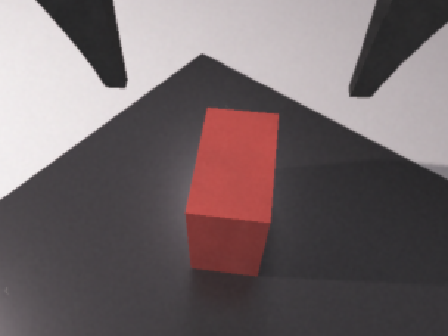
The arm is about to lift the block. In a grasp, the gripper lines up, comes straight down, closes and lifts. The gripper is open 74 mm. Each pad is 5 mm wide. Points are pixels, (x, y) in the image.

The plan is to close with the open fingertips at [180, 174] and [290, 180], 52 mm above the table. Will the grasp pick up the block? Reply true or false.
true
